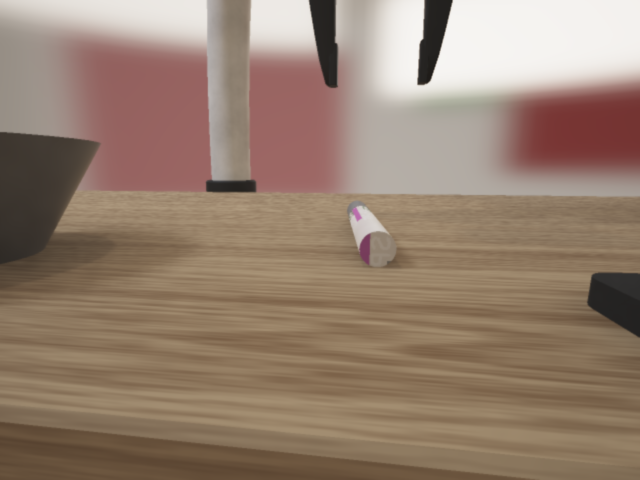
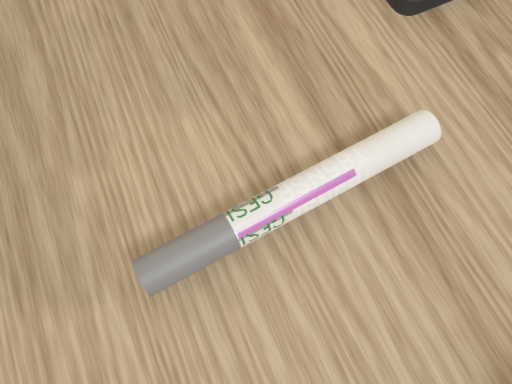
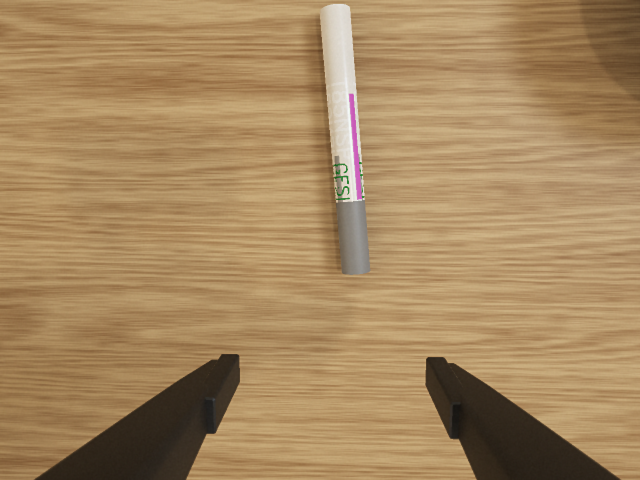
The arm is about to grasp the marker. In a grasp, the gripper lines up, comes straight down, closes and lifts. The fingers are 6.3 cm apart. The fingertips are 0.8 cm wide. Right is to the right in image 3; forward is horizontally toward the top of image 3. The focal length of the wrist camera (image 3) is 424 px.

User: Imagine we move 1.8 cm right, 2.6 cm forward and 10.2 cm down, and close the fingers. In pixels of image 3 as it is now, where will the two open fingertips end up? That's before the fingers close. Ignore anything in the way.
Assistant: (309, 248) and (420, 249)

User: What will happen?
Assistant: It's held firmly, and lifts cleanly.

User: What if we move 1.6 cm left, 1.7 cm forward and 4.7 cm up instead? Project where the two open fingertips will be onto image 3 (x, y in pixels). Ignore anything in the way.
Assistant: (123, 385) and (398, 390)

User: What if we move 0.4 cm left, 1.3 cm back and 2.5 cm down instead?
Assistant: (243, 373) and (400, 376)

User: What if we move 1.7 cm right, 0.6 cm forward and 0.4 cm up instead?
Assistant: (287, 357) and (479, 360)

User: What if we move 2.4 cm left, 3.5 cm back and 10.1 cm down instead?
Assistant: (238, 351) and (345, 353)
